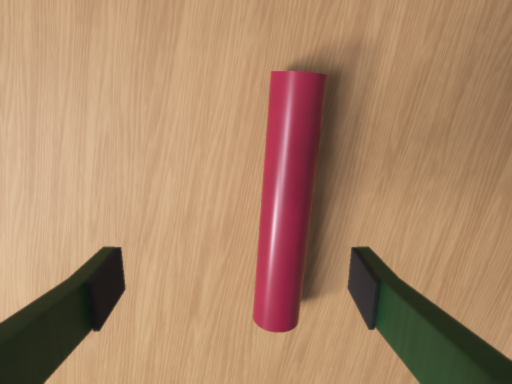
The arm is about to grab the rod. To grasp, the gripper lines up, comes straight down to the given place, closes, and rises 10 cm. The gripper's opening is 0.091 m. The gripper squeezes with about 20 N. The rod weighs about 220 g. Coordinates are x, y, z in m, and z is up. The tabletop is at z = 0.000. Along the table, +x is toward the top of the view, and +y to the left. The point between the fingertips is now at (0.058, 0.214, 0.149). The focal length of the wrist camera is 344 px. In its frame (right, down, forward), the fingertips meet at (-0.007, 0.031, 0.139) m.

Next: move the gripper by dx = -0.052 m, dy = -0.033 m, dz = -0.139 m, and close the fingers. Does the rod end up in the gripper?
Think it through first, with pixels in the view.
Open fingertips: (228, 241) and (336, 241)
Their height above the table: 0.010 m
Way in: clear.
The fingers overlap it by 0.030 m from their tips.
Width at the pads: 0.040 m
Once gripped, the pads press on it head-on.
Weight: about 220 g
Center of mass: (286, 207), 0.033 m horizontally from the middle of where it's gripped
The pads can hold that.
Answer: Yes

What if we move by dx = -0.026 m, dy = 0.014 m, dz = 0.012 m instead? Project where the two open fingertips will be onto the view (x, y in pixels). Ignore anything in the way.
(83, 343) and (316, 341)

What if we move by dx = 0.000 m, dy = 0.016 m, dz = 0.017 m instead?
(60, 293) and (318, 292)

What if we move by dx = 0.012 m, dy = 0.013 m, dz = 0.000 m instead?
(87, 241) and (319, 241)

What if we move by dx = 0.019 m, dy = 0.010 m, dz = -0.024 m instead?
(116, 205) and (316, 206)

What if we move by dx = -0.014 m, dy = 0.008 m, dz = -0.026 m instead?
(130, 267) and (316, 267)

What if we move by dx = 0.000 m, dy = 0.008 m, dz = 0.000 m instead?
(104, 268) and (330, 268)

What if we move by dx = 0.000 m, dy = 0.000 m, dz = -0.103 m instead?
(175, 194) and (307, 195)
